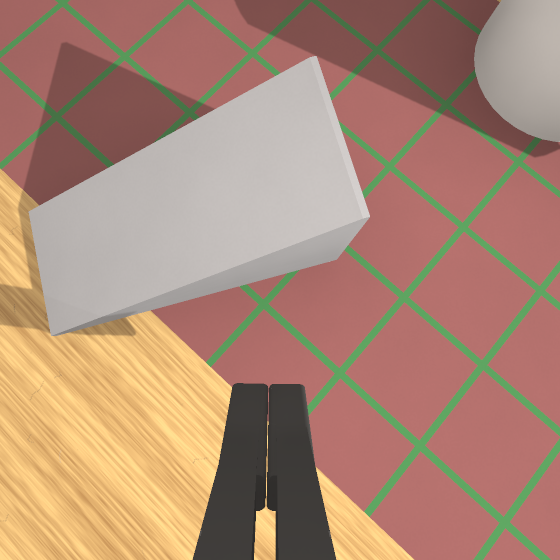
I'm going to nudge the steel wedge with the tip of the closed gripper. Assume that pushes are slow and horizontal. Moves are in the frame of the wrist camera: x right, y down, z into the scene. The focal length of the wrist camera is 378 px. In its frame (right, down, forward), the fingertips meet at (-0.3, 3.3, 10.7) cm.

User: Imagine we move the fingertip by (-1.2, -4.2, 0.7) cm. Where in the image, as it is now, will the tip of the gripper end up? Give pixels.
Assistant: (228, 252)

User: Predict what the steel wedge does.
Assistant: It slides along with almost no turn.

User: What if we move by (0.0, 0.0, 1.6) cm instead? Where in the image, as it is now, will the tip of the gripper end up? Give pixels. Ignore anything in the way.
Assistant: (269, 383)

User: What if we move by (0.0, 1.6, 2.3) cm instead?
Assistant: (270, 425)
